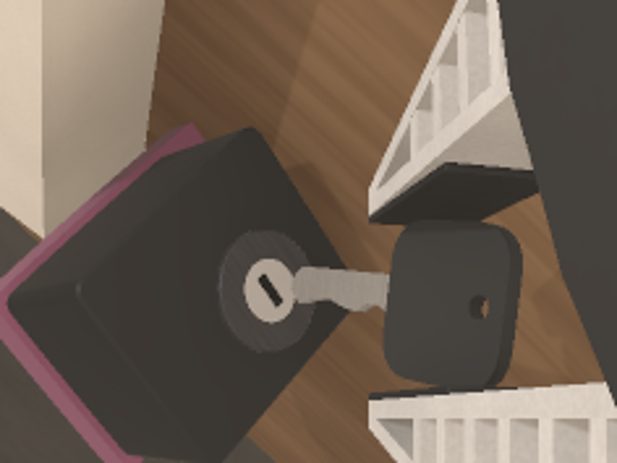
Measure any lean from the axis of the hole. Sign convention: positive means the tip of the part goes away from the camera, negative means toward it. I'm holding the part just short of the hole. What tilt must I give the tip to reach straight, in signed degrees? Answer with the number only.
-5
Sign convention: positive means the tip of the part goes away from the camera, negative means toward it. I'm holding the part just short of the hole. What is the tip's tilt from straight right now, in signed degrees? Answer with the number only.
5
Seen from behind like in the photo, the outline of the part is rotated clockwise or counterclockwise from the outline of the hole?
clockwise
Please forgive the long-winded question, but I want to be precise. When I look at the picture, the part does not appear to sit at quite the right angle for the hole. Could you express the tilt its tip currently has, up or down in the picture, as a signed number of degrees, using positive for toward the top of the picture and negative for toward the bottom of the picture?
+8°
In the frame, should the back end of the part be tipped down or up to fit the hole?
up
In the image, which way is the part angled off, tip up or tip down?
Tip up
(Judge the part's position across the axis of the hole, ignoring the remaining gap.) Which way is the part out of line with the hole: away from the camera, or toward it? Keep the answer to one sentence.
It is out of line toward the camera.
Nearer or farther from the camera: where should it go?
farther
